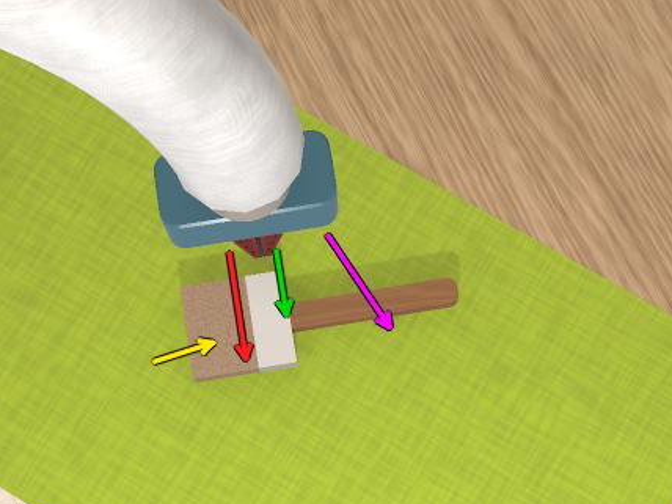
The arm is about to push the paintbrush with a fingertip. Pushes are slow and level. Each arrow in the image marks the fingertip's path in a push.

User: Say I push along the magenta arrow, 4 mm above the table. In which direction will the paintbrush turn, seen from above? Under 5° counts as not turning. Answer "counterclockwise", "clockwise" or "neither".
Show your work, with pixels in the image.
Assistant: The push goes from [328, 235] to [389, 327].
In the image, it goes mostly down.
The center of mass is at [285, 318].
The push's line passes right of the center of mass.
Pushing down, right of the center of mass, turns it clockwise.
Answer: clockwise
